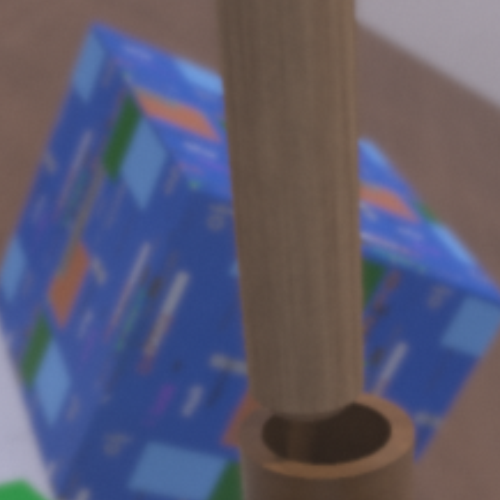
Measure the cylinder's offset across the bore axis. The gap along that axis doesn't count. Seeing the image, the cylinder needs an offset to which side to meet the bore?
The right
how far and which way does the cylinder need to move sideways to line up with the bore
1.6 mm right
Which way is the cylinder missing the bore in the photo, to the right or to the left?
It's missing it to the left.
